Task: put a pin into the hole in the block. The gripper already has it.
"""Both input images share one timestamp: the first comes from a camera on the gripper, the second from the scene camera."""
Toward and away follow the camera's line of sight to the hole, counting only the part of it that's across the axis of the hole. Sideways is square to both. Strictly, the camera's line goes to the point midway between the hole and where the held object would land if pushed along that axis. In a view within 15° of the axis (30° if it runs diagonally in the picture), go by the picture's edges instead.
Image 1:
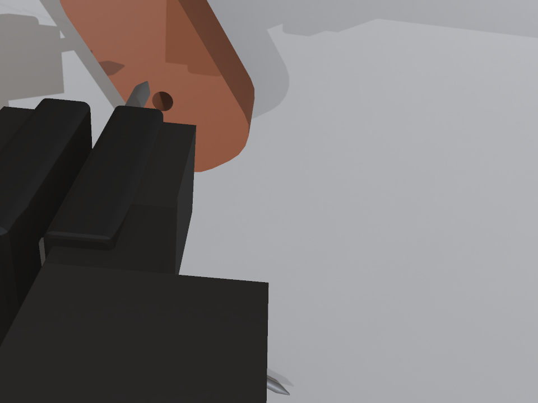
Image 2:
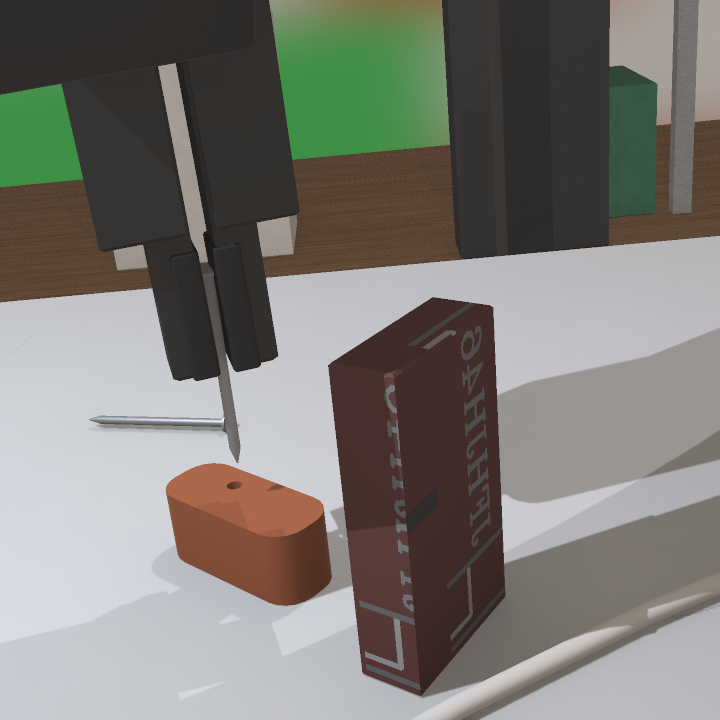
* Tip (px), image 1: (147, 82)
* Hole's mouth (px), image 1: (162, 101)
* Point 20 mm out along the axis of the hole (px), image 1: (143, 140)
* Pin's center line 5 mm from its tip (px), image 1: (141, 92)
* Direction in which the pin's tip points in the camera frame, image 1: [0.04, -0.55, 0.83]
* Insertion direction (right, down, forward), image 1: [0.04, -0.51, 0.86]
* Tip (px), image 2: (237, 462)
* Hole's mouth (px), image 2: (234, 485)
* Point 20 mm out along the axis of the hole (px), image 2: (224, 424)
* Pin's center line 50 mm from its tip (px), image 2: (210, 293)
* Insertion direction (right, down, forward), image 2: [0.09, 0.92, 0.39]
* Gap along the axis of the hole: 11.8 mm
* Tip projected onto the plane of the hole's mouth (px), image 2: (243, 498)
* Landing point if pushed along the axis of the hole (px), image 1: (158, 62)

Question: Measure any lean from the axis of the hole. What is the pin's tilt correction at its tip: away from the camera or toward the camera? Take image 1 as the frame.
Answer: The tip needs 2° away from the camera.

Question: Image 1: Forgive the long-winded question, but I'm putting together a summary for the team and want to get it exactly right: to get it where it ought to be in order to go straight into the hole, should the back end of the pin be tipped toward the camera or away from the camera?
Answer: Toward

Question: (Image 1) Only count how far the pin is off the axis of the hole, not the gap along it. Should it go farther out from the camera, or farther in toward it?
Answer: Farther out from the camera, 7.5 mm.

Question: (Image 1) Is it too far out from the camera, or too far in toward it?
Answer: Too far in toward the camera, 7.5 mm.

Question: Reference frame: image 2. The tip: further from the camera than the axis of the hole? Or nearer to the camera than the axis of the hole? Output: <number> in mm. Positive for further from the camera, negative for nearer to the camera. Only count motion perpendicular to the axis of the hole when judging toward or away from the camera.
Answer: -8.6

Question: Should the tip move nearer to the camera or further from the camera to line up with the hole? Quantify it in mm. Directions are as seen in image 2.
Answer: Further, 8.6 mm
